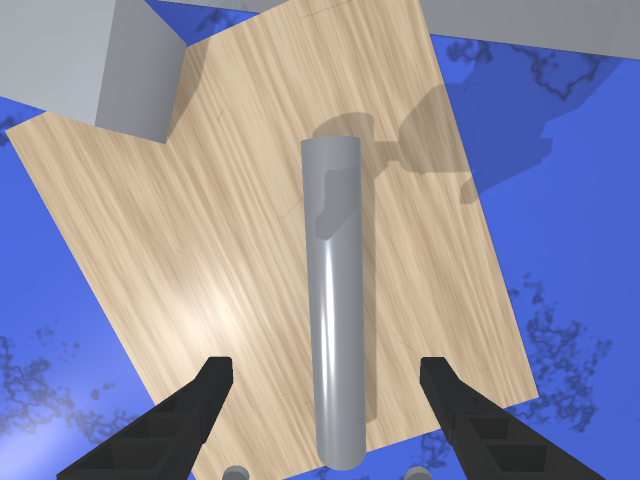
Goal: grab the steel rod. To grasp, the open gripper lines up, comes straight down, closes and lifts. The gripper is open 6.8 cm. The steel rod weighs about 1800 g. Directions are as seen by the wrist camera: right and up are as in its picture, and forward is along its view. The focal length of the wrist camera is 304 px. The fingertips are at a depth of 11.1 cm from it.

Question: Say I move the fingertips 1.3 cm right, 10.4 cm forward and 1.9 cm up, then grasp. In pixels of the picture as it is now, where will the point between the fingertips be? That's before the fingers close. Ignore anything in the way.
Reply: (341, 279)

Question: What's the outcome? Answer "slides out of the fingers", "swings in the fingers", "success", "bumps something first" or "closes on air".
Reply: swings in the fingers
